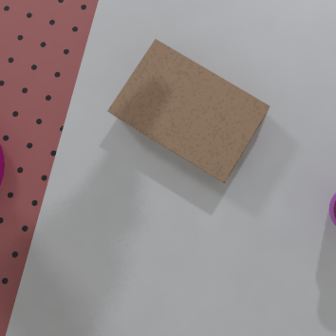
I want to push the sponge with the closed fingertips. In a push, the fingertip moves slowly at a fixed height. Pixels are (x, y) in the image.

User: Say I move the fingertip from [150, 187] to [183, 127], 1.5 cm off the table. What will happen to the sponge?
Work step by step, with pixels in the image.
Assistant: In the image, it goes mostly up.
The center of mass is at [190, 112].
The push's line passes through the center of mass.
Pushing up, through the center of mass, slides it with almost no turn.
Answer: It slides along with almost no turn.
